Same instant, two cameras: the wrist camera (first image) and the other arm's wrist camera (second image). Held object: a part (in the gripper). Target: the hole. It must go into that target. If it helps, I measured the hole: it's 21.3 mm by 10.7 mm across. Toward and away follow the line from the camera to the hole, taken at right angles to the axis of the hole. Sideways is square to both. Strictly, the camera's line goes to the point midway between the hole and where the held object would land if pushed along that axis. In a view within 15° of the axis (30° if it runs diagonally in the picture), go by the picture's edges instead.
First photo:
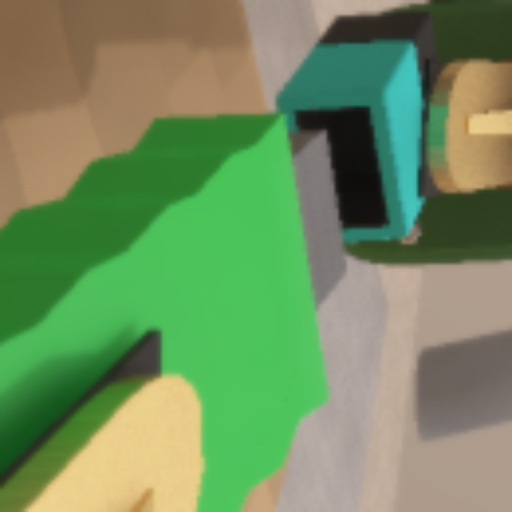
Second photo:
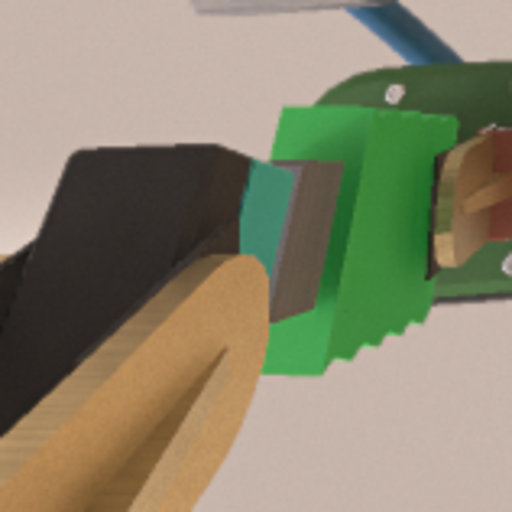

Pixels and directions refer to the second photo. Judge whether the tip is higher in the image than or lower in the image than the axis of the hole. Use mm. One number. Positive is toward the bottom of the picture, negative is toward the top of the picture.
-6.5
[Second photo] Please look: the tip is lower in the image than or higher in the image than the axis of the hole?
Higher
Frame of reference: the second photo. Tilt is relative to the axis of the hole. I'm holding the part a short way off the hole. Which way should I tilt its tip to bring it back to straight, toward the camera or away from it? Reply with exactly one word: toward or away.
toward
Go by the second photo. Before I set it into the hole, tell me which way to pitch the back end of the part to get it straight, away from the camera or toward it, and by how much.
Away from the camera by 7.0°
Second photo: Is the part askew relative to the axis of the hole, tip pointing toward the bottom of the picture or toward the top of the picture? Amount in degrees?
9.4° down
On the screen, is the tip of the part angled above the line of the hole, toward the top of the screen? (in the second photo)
No
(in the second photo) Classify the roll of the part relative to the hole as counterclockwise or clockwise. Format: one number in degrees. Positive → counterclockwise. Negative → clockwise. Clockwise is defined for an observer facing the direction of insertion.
3.5
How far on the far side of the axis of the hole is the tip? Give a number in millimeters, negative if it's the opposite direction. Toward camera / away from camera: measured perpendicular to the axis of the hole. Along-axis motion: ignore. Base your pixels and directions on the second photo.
2.2
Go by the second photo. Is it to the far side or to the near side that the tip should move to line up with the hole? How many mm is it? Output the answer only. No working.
2.2 mm to the near side
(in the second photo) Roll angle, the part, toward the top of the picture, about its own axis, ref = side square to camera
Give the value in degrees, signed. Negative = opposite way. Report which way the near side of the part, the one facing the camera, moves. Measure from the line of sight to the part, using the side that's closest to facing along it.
-9.5
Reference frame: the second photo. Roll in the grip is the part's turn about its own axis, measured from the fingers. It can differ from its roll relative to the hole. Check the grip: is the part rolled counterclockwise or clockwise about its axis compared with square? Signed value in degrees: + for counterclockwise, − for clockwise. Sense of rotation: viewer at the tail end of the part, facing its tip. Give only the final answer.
4.1
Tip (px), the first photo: (303, 200)
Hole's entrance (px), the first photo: (342, 169)
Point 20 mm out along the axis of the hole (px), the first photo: (284, 272)
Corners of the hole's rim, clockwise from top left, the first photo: (296, 112), (367, 107), (387, 225), (319, 229)
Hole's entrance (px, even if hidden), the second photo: (202, 292)
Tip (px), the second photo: (254, 239)
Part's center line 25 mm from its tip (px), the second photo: (338, 224)
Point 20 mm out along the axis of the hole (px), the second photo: (265, 294)
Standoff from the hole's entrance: 14.7 mm
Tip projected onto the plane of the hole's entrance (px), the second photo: (209, 231)
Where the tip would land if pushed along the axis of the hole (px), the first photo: (344, 131)
